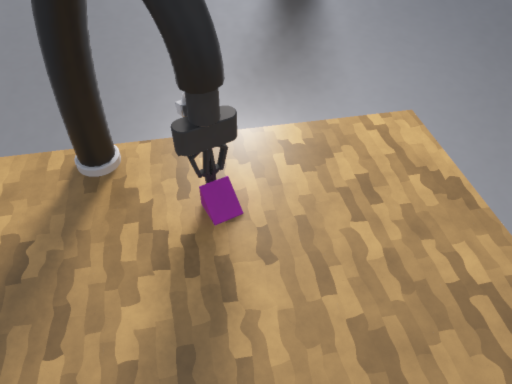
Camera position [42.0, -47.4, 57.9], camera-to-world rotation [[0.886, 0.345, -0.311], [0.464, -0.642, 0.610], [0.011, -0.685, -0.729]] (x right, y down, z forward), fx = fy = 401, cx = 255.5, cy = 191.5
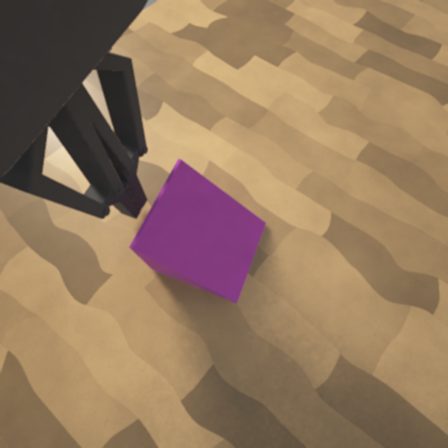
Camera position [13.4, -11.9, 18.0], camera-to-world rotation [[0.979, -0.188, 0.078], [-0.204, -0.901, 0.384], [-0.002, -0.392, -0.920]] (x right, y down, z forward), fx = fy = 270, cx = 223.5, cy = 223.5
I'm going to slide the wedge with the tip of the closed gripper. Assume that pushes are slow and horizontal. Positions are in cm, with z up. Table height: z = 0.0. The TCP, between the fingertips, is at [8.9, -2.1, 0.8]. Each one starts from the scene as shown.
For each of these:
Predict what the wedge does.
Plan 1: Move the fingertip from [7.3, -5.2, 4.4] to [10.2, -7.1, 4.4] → It slides, and turns counterclockwise by about 15° (seen from above).
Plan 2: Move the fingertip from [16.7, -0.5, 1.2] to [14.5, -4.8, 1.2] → It slides, and turns clockwise by about 10° (seen from above).
